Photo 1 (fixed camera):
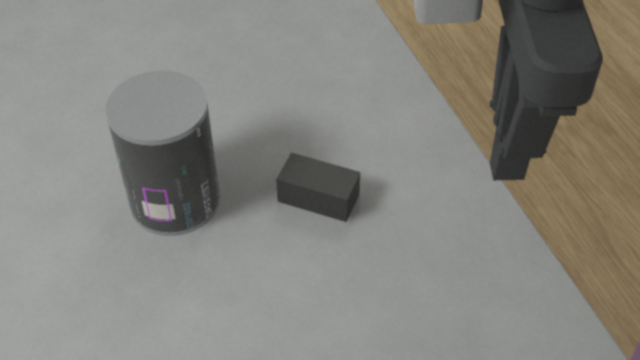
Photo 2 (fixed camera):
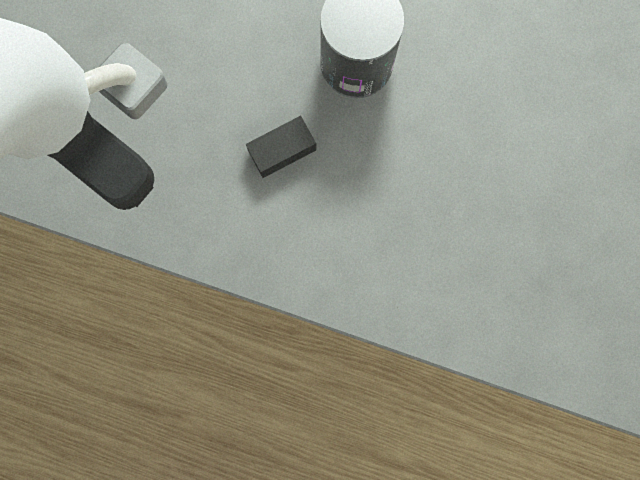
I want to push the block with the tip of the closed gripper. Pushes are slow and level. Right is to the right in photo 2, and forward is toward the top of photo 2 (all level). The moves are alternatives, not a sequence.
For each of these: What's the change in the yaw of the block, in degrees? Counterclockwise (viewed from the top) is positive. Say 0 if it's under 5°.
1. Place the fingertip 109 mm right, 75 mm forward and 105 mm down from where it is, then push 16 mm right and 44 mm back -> 60
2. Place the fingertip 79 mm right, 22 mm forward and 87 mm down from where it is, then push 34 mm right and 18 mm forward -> 0
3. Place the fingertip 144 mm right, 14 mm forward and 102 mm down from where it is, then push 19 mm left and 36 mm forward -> -45
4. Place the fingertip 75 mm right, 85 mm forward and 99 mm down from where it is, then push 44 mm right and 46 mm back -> 41
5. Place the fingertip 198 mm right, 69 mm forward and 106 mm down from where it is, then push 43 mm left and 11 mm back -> 0
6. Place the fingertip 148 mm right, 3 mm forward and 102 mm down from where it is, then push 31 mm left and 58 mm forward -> -63
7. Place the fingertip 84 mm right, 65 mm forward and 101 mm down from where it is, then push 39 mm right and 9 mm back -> 23
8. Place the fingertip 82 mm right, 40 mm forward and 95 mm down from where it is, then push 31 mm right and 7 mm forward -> 0
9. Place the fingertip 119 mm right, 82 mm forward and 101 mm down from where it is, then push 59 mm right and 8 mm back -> -28
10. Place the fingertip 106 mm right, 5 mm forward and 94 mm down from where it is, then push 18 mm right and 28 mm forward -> 0
